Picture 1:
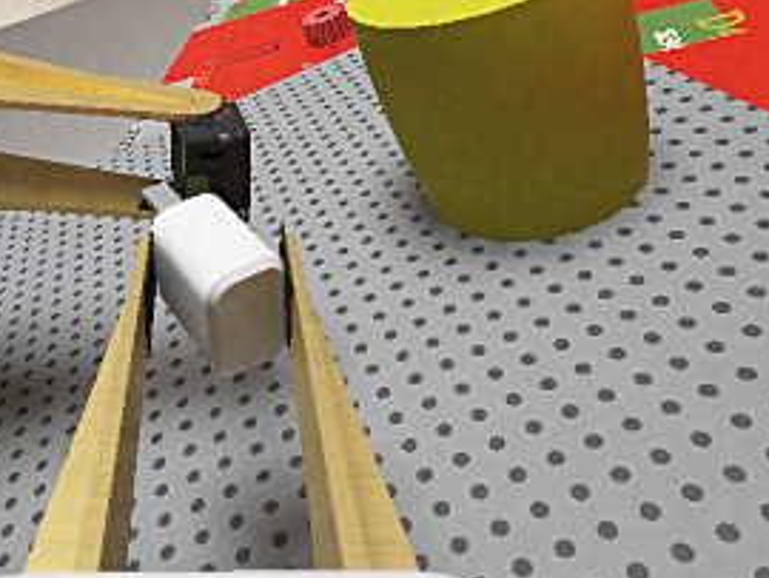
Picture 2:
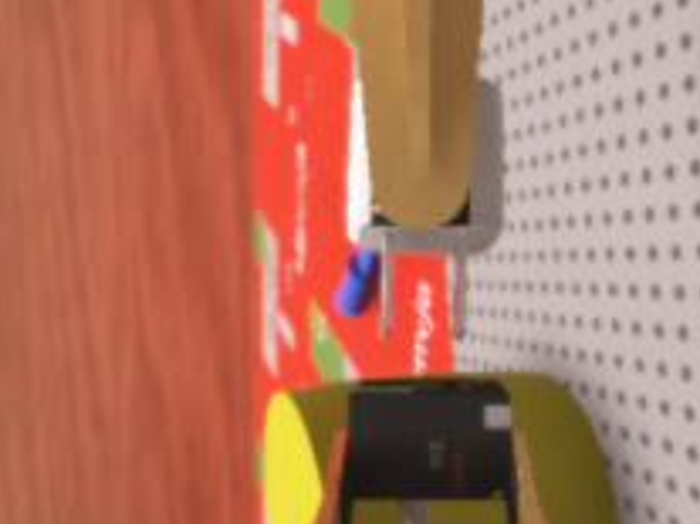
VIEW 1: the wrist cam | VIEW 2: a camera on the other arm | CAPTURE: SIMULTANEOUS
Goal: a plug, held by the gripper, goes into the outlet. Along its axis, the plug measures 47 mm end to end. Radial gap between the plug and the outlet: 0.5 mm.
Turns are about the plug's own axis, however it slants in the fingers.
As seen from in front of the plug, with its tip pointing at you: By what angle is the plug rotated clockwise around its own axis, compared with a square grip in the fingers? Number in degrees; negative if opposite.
+5

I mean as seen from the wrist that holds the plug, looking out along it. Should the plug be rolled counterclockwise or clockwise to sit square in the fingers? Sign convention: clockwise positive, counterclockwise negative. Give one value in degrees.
+5
